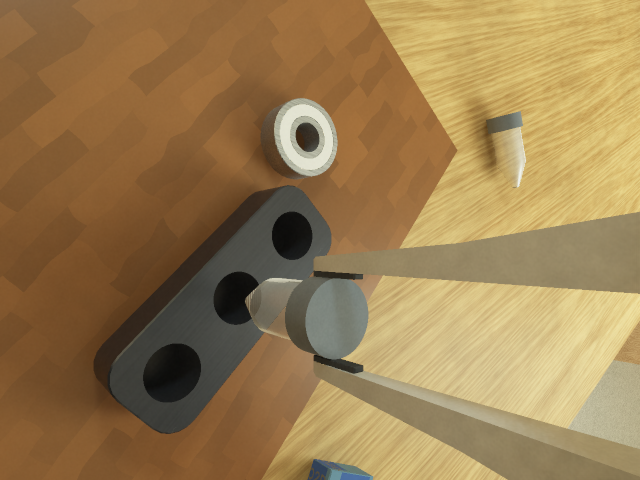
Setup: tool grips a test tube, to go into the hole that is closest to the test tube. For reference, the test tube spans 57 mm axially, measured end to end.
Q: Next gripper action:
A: It's lined up and straight, so slide it straight in.
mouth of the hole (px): (238, 298)
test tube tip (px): (250, 300)
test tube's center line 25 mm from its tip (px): (283, 307)
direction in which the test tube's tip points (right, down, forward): [-0.60, 0.01, 0.80]
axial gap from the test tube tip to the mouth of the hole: 12 mm
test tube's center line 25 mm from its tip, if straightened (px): (283, 307)
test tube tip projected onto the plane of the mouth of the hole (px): (237, 298)
